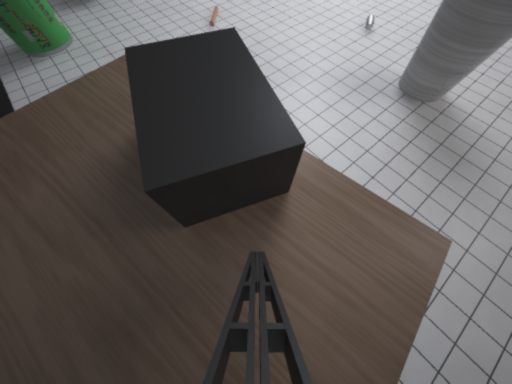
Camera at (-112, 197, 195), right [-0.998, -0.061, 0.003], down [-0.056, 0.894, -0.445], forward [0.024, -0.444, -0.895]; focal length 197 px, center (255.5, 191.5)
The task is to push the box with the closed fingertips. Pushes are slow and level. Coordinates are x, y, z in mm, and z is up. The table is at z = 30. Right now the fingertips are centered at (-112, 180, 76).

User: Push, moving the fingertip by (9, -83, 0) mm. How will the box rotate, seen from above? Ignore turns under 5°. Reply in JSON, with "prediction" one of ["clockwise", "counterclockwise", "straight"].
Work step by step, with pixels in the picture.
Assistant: The push goes from (257, 256) to (251, 143).
In the picture, it goes mostly up.
The center of mass is at (210, 123). Projected to the push's height, it's at (207, 113).
The push's line passes right of the center of mass.
Pushing up, right of the center of mass, turns it counterclockwise.
Answer: {"prediction": "counterclockwise"}
